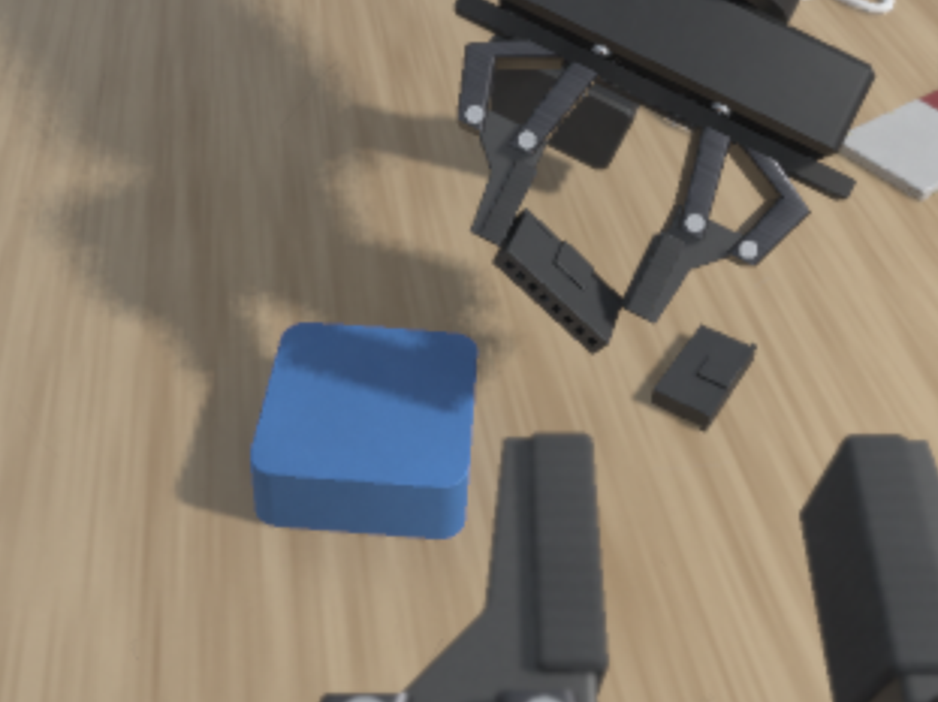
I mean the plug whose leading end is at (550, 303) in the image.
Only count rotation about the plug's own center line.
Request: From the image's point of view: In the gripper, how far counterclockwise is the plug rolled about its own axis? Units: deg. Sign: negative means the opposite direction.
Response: -19.9
